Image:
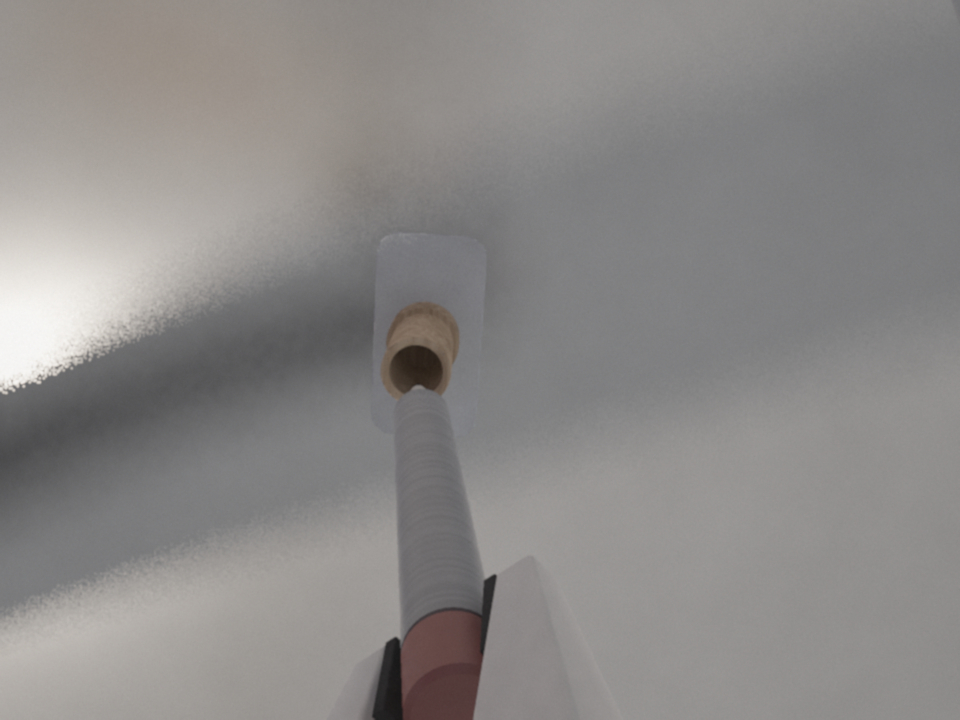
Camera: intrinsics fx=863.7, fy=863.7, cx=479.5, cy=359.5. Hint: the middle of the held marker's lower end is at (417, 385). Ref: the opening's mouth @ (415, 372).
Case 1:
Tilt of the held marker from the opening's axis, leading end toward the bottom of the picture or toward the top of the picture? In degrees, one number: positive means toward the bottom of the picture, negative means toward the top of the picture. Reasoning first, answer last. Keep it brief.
Leading end at (417, 385)
50 mm back along its center line: (425, 450)
If it were straight, that would be at (405, 440)
The difference has a component of 10.3 px toward the bottom of the picture
At about 4.01 px/mm, that's 10.3 / 4.01 = 2.6 mm
Its tail end leans asin(2.6 / 50) = 3° that way, so its leading end points toward the top of the picture
So: -3
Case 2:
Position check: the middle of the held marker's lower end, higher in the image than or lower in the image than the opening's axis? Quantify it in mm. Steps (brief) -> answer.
Leading end at (417, 385), opening at (415, 372)
Gap along the axis ≈ 13.1 mm
Pushed straight in, it lands at (419, 374)
Its miss has a component of 2.9 px toward the bottom of the picture
Scale that way ≈ 3.16 px/mm
Offset = 2.9 / 3.16 = 0.9 mm
So: 0.9 mm lower
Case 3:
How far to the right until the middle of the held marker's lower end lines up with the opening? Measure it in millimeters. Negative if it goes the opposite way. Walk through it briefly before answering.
Leading end at (417, 385), opening at (415, 372)
Gap along the axis ≈ 13.1 mm
Pushed straight in, it lands at (419, 374)
Its miss has a component of 4.1 px to the right
Scale that way ≈ 3.26 px/mm
Offset = 4.1 / 3.26 = 1.3 mm
So: -1.3
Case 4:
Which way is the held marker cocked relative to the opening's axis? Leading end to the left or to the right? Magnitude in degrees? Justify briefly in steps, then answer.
Leading end at (417, 385)
50 mm back along its center line: (425, 450)
If it were straight, that would be at (405, 440)
The difference has a component of 20.0 px to the right
At about 4.23 px/mm, that's 20.0 / 4.23 = 4.7 mm
Its tail end leans asin(4.7 / 50) = 5° that way, so its leading end points to the left
So: 5 degrees left
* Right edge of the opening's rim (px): (442, 372)
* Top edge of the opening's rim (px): (415, 345)
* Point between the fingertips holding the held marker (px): (452, 620)
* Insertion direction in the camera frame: [-0.01, -0.23, 0.97]
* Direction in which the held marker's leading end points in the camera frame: [-0.11, -0.28, 0.95]
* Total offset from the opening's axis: 1.6 mm
